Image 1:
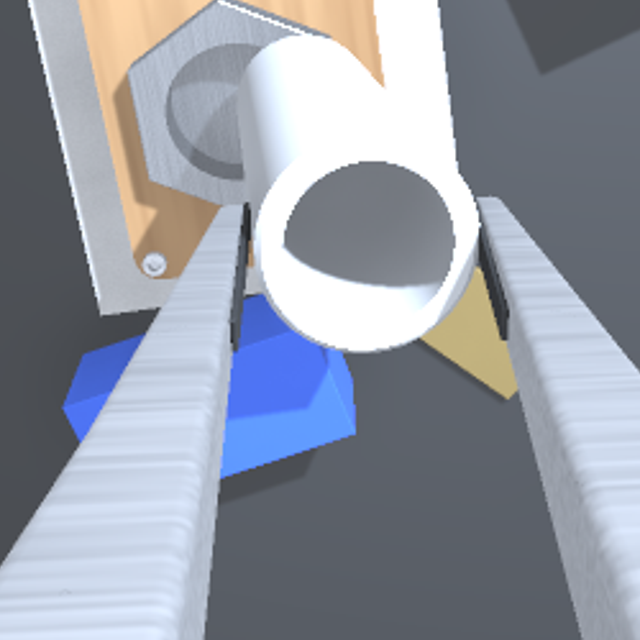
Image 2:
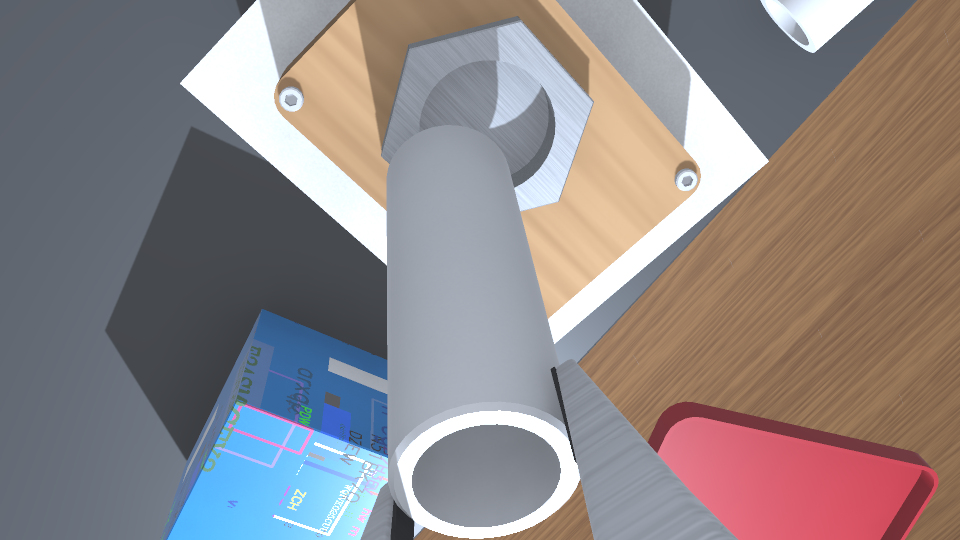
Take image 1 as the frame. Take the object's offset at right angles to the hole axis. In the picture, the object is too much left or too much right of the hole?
Too much right
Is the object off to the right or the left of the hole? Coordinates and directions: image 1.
It's off to the right.
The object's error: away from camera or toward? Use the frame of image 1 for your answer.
Toward the camera.
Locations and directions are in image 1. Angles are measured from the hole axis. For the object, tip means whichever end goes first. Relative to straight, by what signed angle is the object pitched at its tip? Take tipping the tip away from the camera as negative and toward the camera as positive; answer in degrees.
-8.5°
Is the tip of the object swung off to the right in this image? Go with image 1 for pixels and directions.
No.
